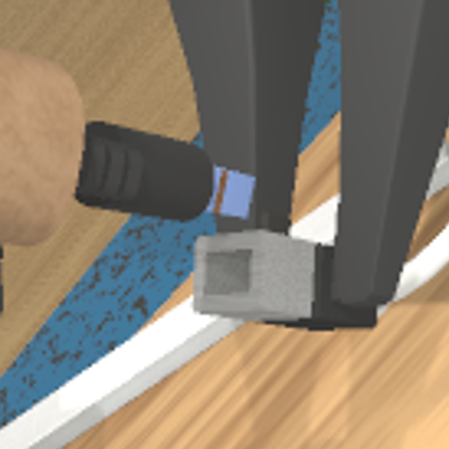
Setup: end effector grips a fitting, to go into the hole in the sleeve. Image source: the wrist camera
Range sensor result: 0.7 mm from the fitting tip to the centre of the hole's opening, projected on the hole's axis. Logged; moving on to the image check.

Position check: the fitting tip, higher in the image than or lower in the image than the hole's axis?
Higher

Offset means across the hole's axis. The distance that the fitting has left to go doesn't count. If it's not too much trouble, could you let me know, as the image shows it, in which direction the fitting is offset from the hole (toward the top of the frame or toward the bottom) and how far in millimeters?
Toward the top of the frame, 10.7 mm

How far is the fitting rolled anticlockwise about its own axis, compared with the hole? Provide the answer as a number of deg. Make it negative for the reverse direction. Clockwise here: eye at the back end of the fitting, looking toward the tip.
-16

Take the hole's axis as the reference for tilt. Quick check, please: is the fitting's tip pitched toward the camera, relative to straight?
No

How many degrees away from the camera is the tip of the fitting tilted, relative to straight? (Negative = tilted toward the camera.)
7°

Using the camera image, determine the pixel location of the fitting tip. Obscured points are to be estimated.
(227,191)

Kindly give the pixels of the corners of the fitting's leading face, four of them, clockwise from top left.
(209,165), (255,178), (246,217), (201,203)

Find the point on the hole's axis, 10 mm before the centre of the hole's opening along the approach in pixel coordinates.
(167,261)

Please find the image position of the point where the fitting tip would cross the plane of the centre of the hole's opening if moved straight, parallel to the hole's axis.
(232,192)

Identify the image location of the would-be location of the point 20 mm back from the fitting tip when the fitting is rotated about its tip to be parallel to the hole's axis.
(102,159)

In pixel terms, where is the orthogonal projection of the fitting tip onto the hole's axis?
(223,271)
